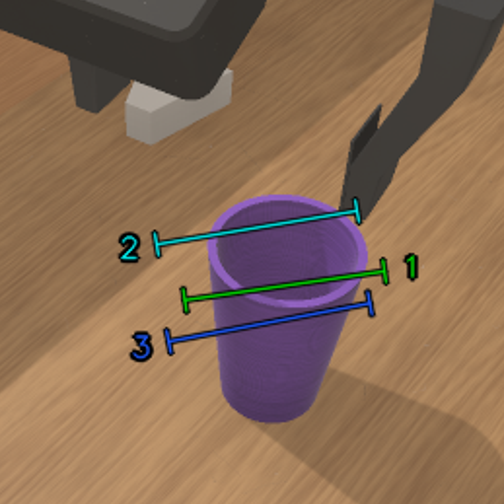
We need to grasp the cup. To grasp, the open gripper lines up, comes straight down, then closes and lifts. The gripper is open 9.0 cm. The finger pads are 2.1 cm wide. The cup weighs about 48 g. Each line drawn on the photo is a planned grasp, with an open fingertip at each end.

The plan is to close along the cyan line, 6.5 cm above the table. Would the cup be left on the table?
Yes
